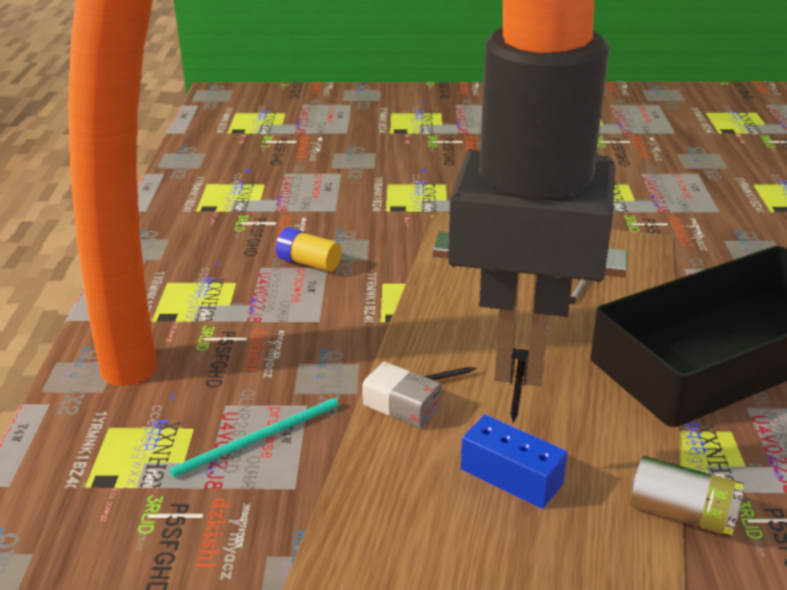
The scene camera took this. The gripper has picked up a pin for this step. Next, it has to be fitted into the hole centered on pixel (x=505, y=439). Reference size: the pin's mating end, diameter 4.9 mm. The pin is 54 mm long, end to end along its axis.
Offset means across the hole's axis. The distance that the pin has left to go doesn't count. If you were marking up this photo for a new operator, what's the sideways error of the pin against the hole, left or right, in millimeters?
Right, 4.1 mm

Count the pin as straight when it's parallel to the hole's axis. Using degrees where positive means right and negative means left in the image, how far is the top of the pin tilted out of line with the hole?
2°

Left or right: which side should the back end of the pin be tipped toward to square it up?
Left

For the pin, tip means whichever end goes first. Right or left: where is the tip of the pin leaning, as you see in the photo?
left

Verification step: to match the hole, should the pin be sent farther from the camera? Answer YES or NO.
YES
